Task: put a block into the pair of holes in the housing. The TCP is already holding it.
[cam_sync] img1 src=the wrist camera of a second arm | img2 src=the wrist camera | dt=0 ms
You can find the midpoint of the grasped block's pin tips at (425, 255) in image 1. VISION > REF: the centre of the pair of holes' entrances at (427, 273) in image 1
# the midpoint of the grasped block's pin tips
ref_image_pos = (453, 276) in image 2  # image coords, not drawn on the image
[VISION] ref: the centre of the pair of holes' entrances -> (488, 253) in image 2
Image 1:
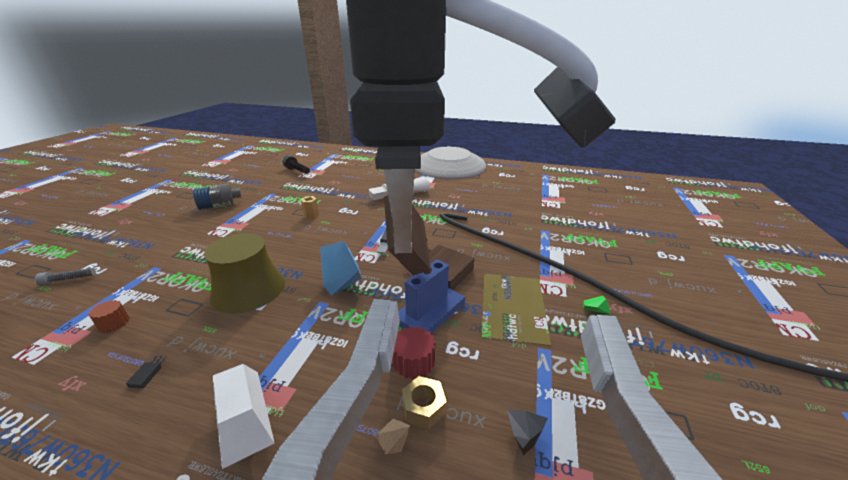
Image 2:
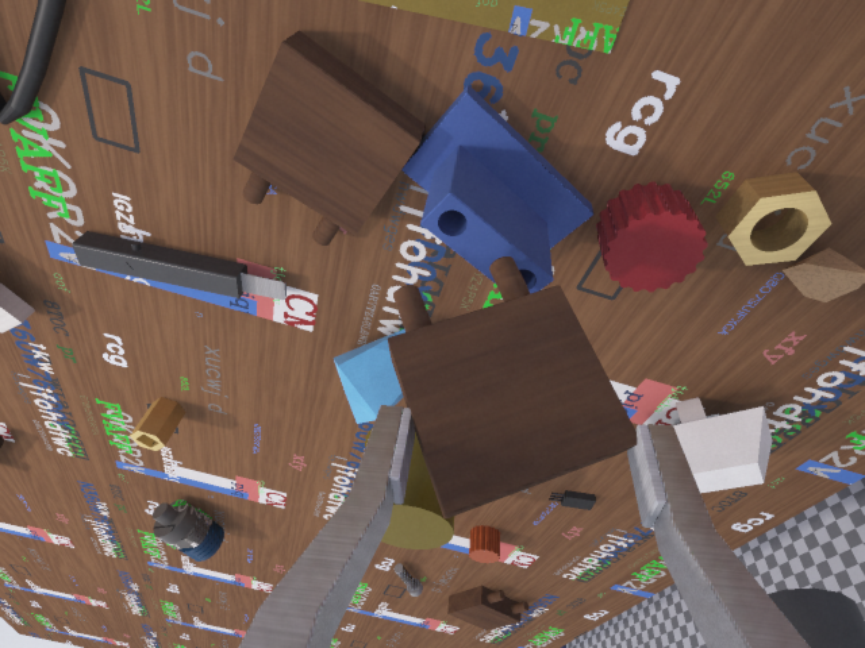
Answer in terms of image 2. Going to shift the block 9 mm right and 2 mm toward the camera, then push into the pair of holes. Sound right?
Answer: Not yet. Swing the block's tail end 26 deg left and 24 deg toward the camera, pivoting on its tip. Twist it 42 deg clockwise, as seen from its tail end. Then make that move, and guide it straight in.
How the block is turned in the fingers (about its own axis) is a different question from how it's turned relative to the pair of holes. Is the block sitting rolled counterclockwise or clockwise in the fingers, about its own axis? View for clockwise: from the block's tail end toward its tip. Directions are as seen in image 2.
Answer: clockwise
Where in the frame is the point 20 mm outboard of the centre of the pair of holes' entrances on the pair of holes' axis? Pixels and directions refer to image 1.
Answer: (427, 252)
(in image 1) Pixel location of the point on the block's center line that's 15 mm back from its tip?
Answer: (418, 247)
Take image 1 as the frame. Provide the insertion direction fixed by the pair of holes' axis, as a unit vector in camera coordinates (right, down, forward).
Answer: [0.00, 0.85, 0.52]
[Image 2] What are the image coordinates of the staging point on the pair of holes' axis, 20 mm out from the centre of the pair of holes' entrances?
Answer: (486, 295)
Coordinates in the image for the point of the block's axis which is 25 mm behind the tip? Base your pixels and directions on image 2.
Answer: (486, 355)
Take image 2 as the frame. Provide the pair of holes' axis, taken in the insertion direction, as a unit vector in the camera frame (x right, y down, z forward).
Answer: [0.12, -0.66, 0.74]
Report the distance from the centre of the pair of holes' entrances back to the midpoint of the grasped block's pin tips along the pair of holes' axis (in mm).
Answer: 11 mm
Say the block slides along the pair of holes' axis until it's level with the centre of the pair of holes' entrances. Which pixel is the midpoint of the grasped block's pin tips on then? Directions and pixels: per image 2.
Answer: (456, 254)
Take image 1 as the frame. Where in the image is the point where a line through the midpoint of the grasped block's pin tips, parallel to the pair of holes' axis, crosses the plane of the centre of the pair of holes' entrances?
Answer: (425, 266)
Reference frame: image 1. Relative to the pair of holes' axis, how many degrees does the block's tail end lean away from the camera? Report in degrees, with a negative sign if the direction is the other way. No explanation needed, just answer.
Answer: -28
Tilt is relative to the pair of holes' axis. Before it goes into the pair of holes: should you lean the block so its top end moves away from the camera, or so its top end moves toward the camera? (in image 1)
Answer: away
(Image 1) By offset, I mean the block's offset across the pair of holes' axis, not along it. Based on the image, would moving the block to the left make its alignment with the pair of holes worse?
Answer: Yes
